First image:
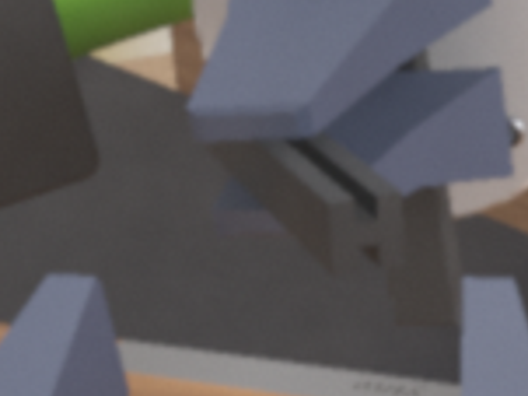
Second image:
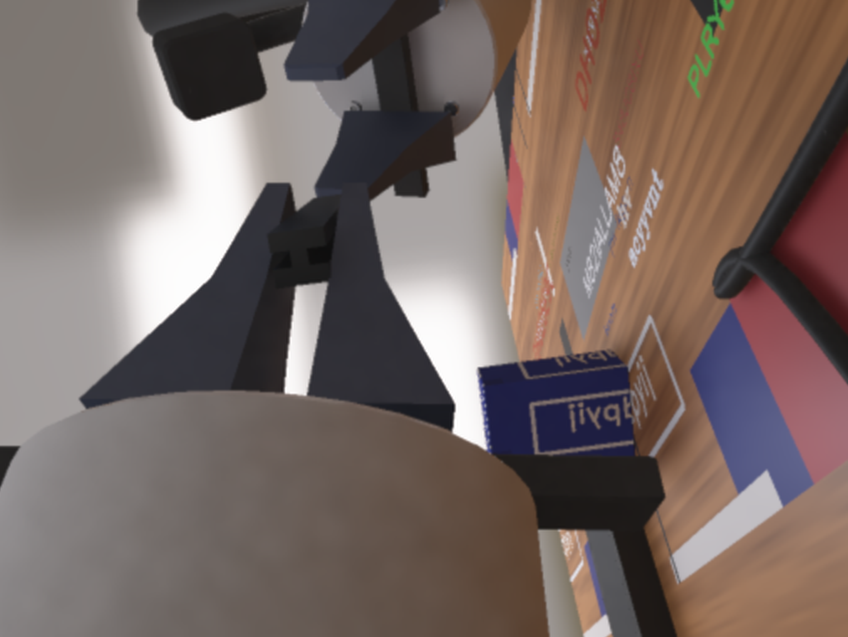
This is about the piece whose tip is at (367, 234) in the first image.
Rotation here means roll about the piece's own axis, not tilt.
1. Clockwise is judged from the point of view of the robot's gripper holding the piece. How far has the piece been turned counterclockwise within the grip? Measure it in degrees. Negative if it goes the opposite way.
8

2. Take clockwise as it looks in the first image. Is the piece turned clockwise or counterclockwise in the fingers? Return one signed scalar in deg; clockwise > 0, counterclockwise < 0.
8

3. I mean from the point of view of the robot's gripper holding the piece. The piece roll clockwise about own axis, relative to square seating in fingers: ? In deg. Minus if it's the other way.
-8

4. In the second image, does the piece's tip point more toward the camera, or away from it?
away

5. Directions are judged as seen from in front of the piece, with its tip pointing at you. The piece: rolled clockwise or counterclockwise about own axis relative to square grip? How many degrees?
clockwise, 8 degrees
